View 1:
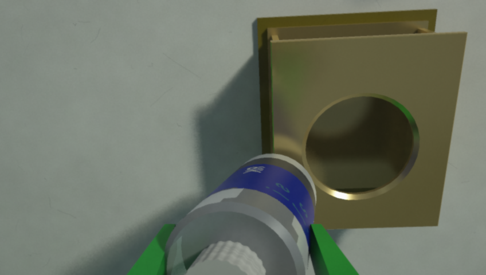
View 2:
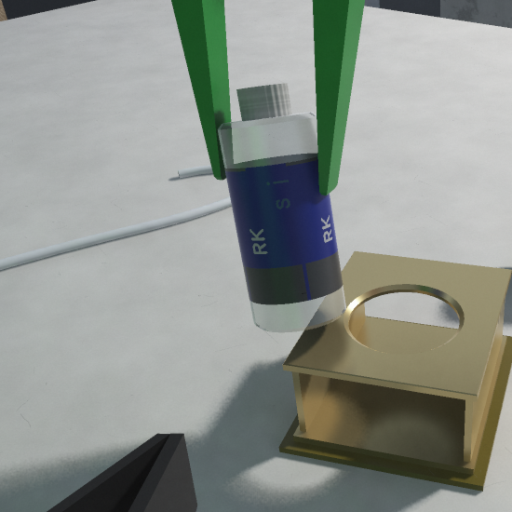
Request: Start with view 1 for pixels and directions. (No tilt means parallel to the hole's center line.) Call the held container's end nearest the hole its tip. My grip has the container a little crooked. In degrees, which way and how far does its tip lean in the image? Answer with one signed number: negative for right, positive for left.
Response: -5°
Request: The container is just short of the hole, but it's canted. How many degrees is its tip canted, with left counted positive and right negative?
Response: -5°
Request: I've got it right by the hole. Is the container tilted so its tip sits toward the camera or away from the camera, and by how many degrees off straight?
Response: Tip away from the camera, 18°
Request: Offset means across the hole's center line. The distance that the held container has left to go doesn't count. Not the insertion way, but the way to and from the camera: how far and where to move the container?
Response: 7.2 mm closer to the camera
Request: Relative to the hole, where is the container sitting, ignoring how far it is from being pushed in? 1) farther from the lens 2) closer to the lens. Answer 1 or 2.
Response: 1
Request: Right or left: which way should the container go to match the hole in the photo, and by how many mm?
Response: Right, 44.3 mm
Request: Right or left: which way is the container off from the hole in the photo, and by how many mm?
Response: Left, 44.3 mm
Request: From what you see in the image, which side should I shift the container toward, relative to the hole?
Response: The right
